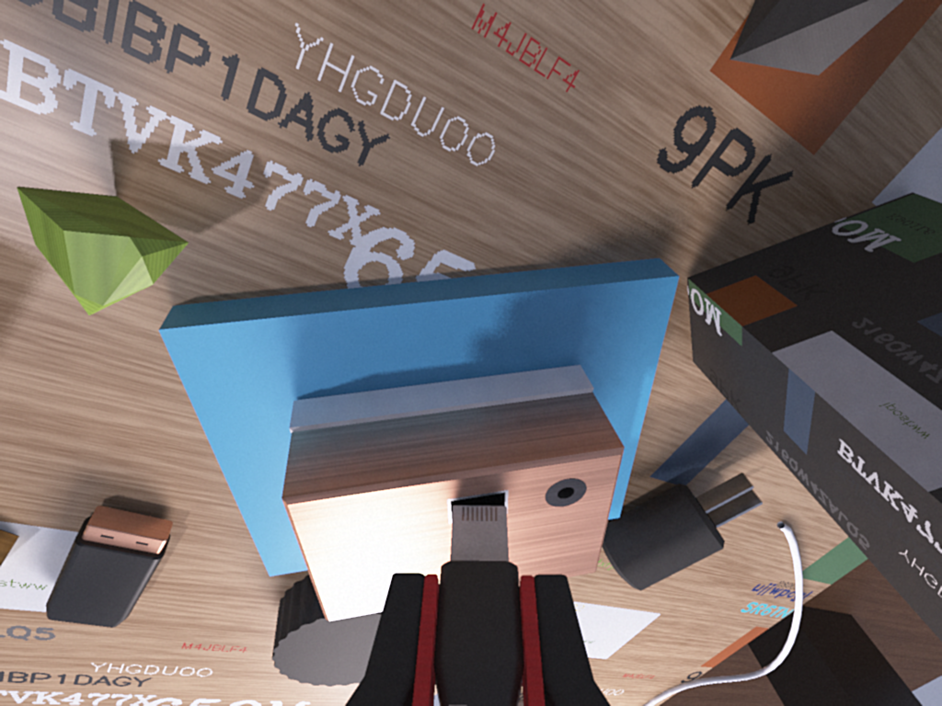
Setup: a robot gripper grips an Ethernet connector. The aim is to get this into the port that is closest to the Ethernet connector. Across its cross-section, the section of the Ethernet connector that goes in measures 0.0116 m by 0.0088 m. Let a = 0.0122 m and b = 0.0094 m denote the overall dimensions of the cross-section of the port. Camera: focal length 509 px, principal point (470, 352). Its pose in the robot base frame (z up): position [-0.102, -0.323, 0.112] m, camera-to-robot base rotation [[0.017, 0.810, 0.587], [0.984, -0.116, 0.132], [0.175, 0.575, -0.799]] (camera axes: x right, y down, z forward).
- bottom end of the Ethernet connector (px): (479, 514)

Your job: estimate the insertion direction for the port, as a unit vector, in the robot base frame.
[0.00, 0.00, -1.00]

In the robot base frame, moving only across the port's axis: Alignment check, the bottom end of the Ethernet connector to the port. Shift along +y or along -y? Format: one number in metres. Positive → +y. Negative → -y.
0.000

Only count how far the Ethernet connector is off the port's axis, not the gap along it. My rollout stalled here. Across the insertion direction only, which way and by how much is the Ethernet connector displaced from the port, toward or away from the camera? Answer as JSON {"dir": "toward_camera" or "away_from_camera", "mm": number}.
{"dir": "away_from_camera", "mm": 1}

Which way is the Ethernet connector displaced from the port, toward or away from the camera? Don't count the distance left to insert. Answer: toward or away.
away
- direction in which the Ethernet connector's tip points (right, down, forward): [0.02, -0.59, 0.81]
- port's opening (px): (478, 506)

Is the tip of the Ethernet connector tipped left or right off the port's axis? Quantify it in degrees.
right, 11 degrees
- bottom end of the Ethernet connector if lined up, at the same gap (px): (479, 511)
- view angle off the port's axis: 53 degrees

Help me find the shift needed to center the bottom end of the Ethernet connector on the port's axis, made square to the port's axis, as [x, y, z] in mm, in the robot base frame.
[-1.2, -0.1, 0.0]
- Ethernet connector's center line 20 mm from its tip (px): (479, 604)
